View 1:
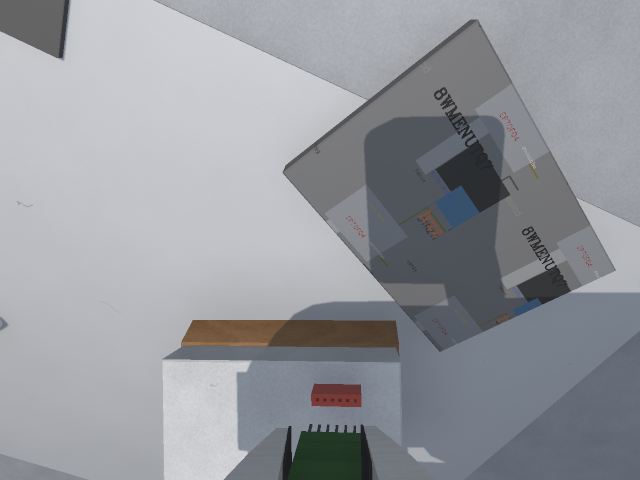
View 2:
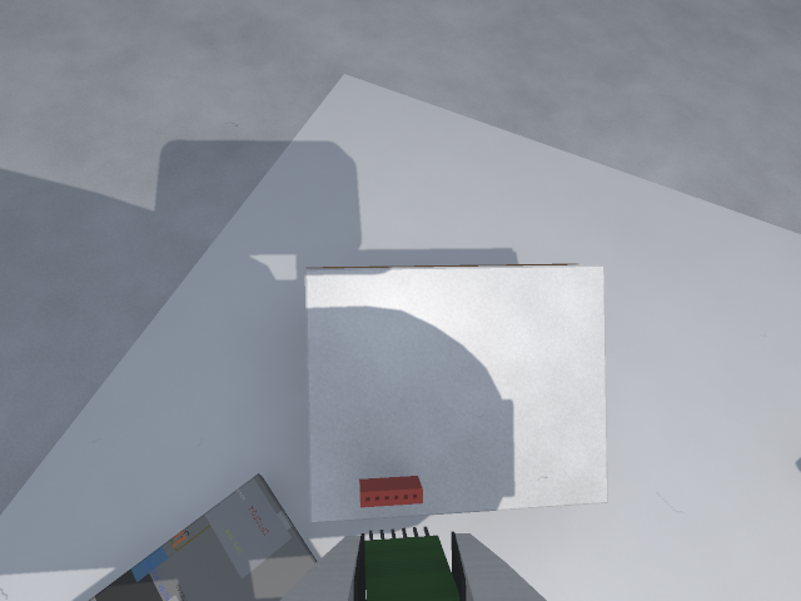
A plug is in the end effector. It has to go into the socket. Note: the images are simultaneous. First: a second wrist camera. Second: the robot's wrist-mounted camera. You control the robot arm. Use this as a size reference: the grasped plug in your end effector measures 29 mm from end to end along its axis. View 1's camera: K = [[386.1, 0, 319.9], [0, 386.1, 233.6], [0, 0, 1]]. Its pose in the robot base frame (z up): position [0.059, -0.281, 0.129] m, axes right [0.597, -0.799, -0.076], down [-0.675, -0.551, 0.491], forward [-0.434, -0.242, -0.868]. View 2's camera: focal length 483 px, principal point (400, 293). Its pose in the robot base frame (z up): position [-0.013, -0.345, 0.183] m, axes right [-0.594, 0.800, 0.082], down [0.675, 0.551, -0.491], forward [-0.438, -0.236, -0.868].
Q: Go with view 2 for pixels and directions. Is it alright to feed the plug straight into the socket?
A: Yes. It's lined up and straight, so push it straight in.
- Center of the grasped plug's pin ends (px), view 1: (332, 425)
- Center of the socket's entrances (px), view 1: (336, 400)
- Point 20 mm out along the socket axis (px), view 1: (332, 430)
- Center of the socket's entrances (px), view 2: (391, 497)
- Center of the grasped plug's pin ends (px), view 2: (398, 530)
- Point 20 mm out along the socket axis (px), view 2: (399, 535)
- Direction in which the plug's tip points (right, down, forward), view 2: [-0.11, -0.01, 0.99]
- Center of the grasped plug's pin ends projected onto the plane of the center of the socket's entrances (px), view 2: (391, 497)
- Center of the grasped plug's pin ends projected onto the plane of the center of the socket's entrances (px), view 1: (336, 400)
